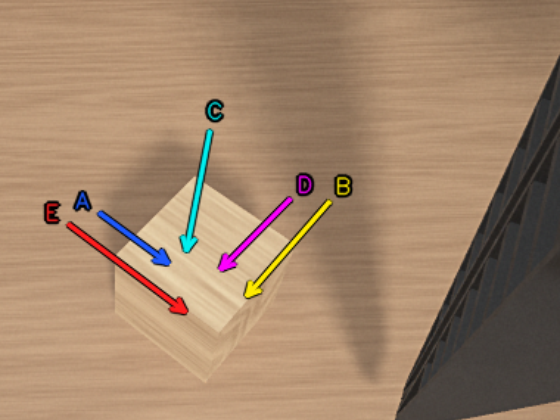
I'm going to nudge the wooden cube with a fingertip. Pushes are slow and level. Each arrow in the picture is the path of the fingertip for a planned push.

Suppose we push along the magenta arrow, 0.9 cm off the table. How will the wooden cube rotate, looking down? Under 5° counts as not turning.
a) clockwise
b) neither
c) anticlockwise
b
